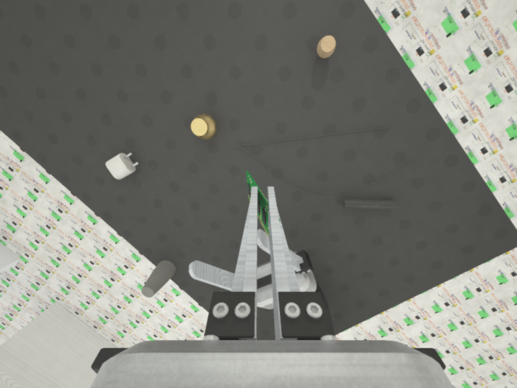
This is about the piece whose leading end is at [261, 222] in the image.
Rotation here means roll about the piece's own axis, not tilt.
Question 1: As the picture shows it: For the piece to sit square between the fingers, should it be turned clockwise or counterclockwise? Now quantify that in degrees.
clockwise, 19°

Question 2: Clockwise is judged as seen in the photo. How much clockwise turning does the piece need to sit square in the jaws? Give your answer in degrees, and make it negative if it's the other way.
19

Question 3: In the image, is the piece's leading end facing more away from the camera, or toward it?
away

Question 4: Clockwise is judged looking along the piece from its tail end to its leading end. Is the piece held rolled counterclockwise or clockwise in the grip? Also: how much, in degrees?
counterclockwise, 19°

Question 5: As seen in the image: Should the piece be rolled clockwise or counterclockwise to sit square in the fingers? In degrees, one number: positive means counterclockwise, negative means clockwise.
-19
